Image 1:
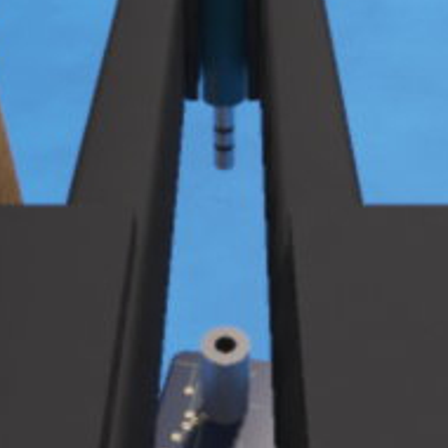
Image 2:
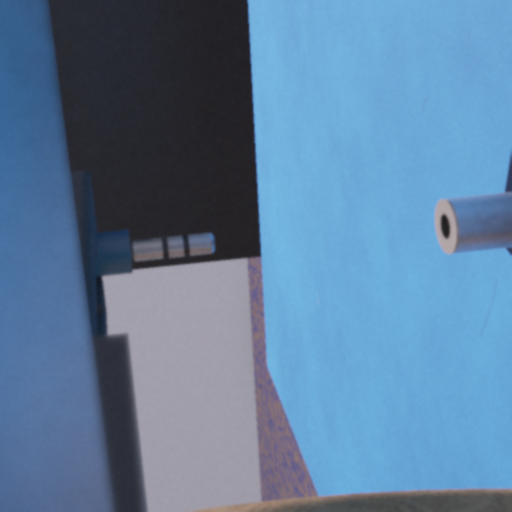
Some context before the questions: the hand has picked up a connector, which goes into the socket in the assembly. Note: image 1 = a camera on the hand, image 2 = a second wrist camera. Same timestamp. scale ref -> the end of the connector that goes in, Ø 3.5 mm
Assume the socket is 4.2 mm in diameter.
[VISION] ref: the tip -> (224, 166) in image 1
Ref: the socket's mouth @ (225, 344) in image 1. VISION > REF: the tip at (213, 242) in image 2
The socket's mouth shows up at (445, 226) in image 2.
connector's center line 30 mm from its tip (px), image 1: (223, 8)
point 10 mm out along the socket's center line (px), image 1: (225, 302)
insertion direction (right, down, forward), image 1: [0.00, 0.91, 0.41]
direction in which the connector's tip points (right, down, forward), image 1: [0.00, 0.91, 0.41]
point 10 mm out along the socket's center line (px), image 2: (383, 232)
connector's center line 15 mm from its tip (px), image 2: (124, 252)
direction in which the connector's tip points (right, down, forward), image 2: [0.99, -0.11, -0.04]
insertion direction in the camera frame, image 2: [0.99, -0.11, -0.04]
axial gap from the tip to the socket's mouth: 37 mm
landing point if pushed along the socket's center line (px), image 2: (437, 219)
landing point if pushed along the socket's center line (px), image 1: (225, 331)

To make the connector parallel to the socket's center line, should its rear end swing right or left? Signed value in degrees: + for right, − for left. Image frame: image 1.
0.0

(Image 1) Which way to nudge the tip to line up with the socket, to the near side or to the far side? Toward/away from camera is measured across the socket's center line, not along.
near side

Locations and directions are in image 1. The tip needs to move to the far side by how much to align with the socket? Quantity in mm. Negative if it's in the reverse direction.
-3
